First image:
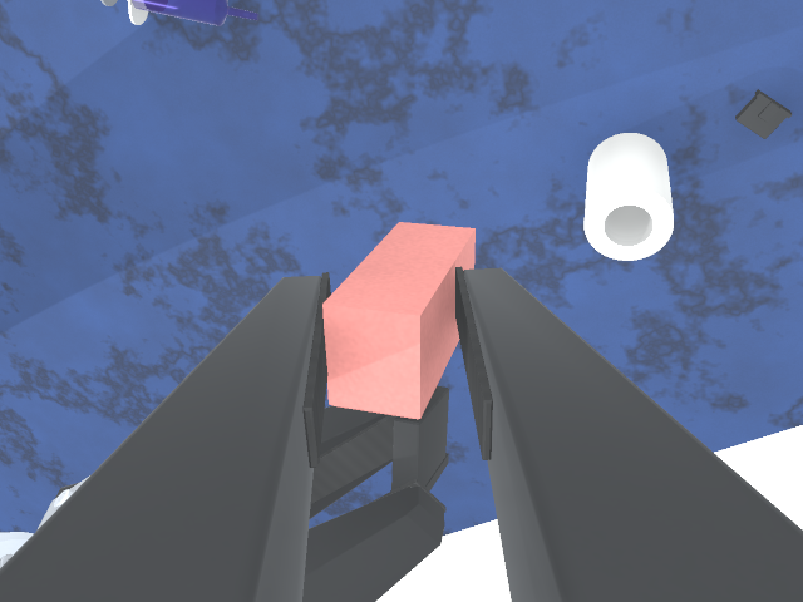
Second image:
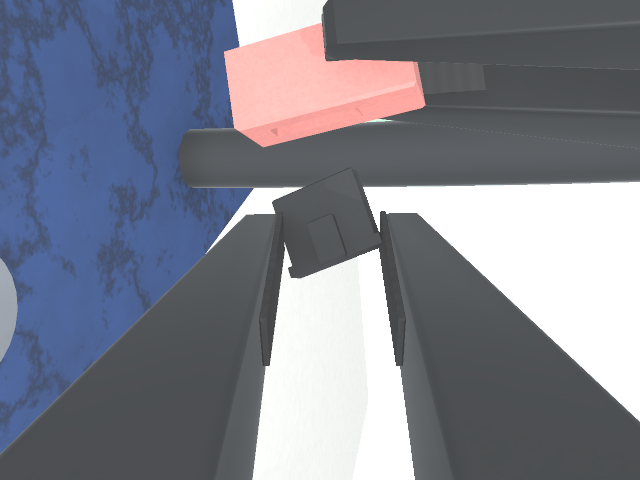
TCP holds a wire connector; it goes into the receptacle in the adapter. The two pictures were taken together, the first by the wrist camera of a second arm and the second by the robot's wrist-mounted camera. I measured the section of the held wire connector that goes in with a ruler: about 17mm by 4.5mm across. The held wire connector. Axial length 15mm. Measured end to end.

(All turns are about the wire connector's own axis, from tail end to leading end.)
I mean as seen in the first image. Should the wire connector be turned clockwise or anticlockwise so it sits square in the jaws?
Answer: anticlockwise
